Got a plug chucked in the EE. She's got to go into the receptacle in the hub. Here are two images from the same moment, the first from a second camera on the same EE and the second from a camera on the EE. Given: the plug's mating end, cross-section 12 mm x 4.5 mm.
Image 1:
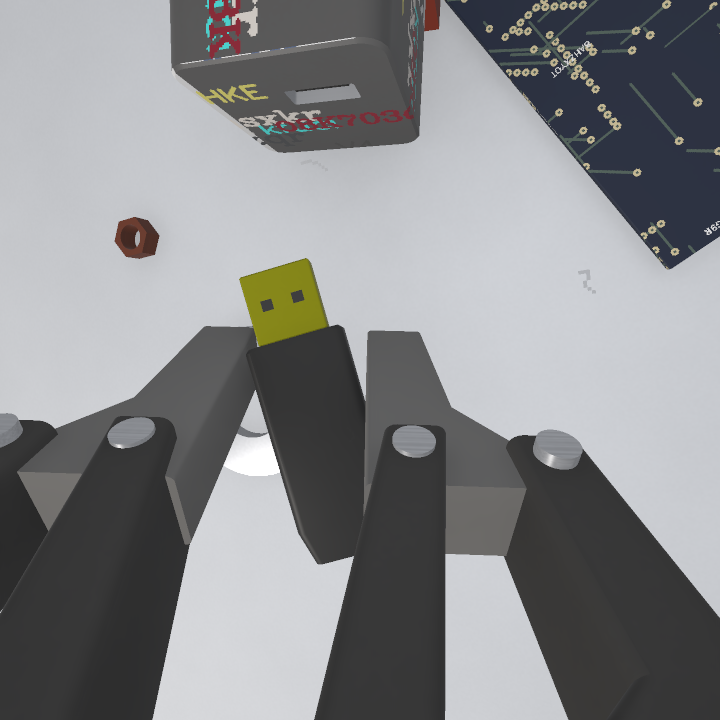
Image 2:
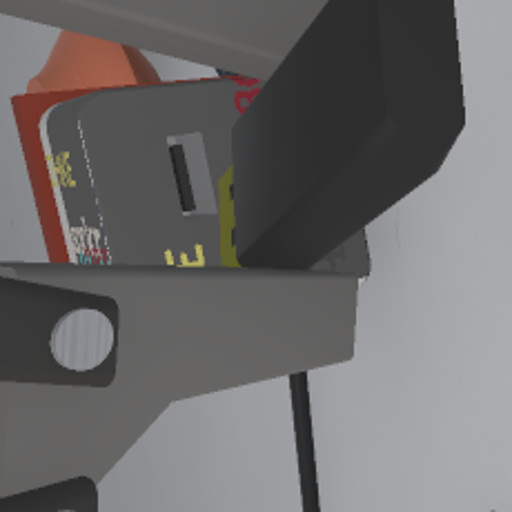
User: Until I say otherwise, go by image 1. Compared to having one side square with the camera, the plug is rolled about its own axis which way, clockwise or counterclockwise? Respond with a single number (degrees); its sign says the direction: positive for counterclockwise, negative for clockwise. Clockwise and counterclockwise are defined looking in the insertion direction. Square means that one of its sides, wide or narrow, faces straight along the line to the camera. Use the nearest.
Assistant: 9

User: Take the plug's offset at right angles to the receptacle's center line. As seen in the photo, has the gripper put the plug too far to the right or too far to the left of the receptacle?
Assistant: It has put it too far to the left.

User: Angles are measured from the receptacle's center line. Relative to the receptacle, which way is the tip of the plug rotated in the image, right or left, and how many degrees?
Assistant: Left, 17 degrees

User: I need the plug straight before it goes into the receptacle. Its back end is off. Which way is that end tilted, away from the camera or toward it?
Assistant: Toward the camera.

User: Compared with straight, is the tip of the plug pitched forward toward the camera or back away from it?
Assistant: The tip is pitched back away from the camera.

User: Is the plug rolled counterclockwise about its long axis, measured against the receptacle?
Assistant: No

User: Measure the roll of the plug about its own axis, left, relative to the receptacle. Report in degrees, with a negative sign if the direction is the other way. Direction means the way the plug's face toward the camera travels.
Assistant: -15

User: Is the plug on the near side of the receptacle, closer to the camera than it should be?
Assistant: Yes
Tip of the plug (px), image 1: (275, 269)
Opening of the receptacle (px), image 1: (322, 94)
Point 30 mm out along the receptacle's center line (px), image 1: (319, 275)
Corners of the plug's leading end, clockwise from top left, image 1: (238, 277), (307, 257), (311, 262), (246, 281)
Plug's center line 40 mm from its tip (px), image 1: (340, 492)
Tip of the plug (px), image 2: (239, 229)
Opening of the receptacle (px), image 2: (192, 176)
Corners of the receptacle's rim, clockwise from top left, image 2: (166, 136), (200, 132), (218, 215), (184, 221)
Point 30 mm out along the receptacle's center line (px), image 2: (275, 172)
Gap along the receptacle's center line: 0.0295 m
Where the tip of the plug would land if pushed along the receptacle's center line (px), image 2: (163, 224)
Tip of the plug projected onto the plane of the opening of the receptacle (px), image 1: (276, 82)

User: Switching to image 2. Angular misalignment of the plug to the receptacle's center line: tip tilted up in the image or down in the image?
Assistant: Down

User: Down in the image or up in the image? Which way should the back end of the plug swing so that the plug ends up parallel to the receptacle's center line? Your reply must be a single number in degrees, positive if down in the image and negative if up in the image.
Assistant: 18

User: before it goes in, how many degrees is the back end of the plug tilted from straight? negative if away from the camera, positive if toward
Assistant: +3°

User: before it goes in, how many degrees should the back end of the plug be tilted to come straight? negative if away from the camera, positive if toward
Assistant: -3°
